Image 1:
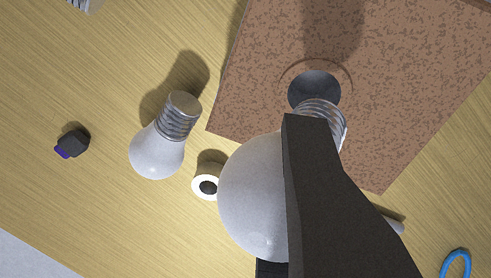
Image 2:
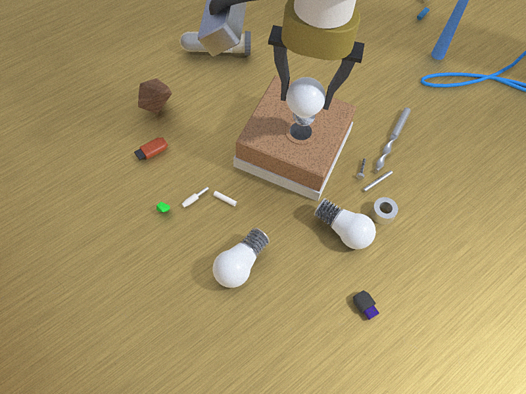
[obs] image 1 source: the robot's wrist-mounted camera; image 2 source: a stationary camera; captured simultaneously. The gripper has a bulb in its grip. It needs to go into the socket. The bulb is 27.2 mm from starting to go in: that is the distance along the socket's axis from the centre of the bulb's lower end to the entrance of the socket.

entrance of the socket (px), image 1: (313, 94)
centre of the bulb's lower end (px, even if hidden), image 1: (318, 123)
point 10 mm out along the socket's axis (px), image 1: (314, 104)
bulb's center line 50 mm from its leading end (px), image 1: (283, 189)
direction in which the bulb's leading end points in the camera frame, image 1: [0.40, -0.49, 0.77]
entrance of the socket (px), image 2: (300, 131)
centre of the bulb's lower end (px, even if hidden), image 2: (303, 116)
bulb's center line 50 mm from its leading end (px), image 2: (305, 98)
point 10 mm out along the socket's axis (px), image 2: (301, 126)
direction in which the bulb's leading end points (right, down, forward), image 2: [0.03, 0.24, 0.97]
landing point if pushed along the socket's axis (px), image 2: (301, 130)
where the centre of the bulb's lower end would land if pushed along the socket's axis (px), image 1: (316, 95)
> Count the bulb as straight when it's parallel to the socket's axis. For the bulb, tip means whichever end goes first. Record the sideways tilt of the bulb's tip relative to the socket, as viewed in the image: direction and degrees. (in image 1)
Right, 14.6°
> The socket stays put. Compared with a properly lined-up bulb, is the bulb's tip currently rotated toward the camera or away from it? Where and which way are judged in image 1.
The tip is rotated 6.2° away from the camera.
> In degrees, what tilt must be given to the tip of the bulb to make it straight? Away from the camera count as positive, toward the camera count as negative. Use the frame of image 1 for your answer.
-6.2°
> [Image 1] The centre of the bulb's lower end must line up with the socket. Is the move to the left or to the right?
left
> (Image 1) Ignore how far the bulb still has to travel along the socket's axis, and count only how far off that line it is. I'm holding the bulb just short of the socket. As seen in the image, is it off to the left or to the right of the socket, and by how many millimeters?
To the right, 1.3 mm
